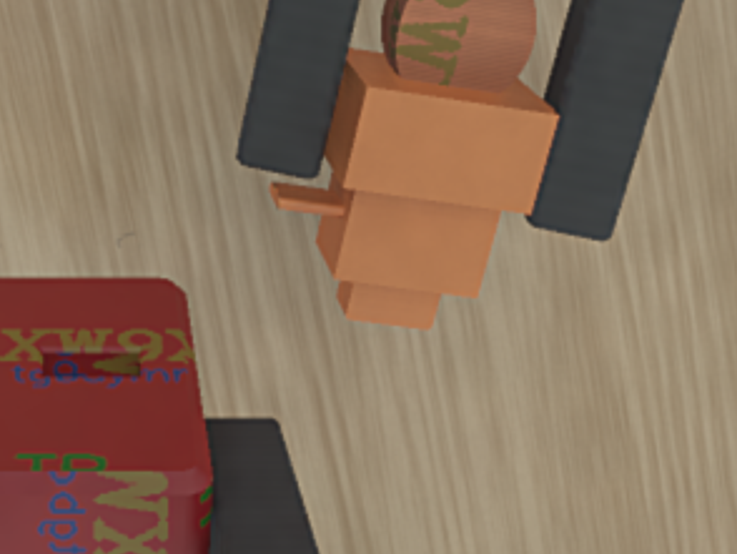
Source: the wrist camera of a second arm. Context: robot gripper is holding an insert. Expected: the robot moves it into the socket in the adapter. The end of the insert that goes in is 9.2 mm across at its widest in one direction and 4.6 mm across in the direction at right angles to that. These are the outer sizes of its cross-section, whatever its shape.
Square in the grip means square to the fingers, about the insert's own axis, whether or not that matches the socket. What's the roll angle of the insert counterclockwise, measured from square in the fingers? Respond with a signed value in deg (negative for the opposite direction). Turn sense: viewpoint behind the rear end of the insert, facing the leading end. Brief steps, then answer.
Across its leading end, its midline runs from [342, 309] to [422, 320]
Square in the fingers, that would run from [341, 306] to [424, 324]
So it's rolled about 12° counterclockwise
Final answer: 12

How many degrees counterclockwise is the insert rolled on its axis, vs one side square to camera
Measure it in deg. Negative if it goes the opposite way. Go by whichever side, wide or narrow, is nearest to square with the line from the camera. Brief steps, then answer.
Across its leading end, its midline runs from [342, 309] to [422, 320]
Square to the camera, that would run from [341, 303] to [424, 326]
So it's rolled about 20° counterclockwise
Final answer: 20

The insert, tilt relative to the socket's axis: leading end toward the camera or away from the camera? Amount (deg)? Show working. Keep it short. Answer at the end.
If it were straight, the insert would be seen about 62° from end-on
It's seen about 67° from end-on
Its rear end leans 67 - 62 = 5° away from the camera, so its leading end points toward the camera
Final answer: Toward, 5°

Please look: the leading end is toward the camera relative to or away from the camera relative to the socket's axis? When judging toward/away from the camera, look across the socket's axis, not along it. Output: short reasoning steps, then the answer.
Leading end at [382, 315], socket at [91, 361]
Gap along the axis ≈ 1.0 mm
Pushed straight in, it lands at [381, 323]
Its miss has a component of 56.1 px away from the camera
Scale that way ≈ 4.9 px/mm
Offset = 56.1 / 4.9 = 11.4 mm
Final answer: Away

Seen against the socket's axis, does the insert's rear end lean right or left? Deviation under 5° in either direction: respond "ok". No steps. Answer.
Right

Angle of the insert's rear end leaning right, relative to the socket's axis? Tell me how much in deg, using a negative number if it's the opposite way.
9

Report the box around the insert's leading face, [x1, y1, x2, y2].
[337, 300, 428, 330]

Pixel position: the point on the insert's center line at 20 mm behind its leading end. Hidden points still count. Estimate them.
[428, 136]

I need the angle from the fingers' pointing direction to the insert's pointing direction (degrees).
0°

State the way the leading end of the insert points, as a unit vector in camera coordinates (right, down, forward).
[-0.17, 0.94, 0.31]

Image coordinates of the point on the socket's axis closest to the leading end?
[91, 353]
